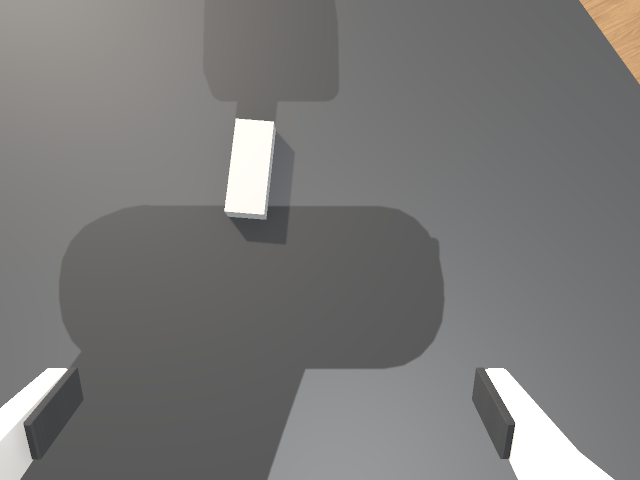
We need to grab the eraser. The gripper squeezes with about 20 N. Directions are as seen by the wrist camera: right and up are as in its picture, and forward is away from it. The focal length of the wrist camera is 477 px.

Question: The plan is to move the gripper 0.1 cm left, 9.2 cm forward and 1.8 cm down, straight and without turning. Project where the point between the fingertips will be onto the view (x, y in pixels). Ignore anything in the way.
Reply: (293, 361)

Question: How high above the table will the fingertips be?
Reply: 1.9 cm

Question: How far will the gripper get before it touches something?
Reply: All the way

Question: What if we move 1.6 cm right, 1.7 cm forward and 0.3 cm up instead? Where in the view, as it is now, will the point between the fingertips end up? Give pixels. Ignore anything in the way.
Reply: (333, 355)

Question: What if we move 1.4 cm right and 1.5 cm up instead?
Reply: (330, 329)

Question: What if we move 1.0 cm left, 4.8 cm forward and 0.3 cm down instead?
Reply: (263, 352)

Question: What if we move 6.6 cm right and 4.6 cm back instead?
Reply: (622, 459)
